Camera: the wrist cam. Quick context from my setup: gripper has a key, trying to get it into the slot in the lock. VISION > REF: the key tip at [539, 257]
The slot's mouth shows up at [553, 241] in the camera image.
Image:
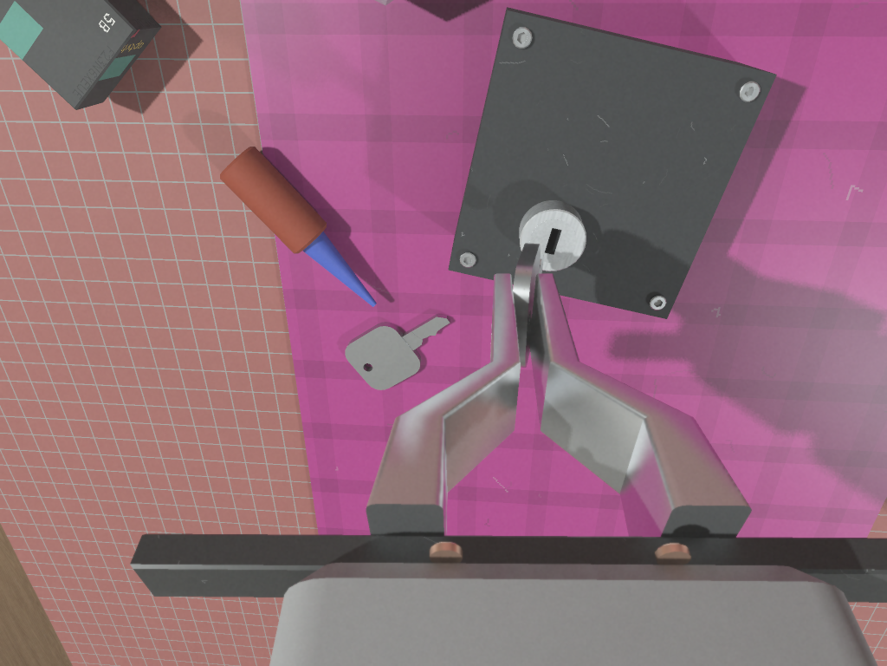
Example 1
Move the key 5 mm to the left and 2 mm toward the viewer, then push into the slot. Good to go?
No. That move goes the wrong way. Tilt the key's tail end 8° to the right and 4° away from the viewer, pivoting on its tip. Twist it 12° clockwise, as seen from its tail end. Shift the key 5 mm to the right and 2 mm toward the viewer. Then push it straight in.
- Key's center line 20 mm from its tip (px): [531, 283]
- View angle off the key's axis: 21°
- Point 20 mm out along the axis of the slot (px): [558, 268]
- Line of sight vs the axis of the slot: 22°
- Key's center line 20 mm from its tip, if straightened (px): [543, 286]
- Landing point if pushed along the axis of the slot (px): [537, 249]
